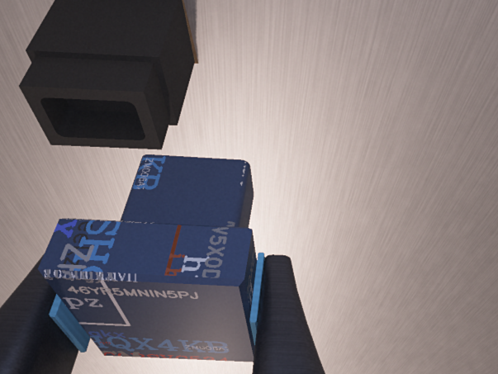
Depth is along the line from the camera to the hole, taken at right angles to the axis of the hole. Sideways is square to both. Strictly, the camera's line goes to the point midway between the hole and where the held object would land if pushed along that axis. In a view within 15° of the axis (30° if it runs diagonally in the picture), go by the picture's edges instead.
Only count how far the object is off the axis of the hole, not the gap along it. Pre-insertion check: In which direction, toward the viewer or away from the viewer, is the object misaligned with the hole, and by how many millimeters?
Toward the viewer, 26.2 mm
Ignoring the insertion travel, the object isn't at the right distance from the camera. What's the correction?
Move it farther from the camera.
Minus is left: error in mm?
30.0 mm
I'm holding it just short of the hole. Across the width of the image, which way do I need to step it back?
To the left.
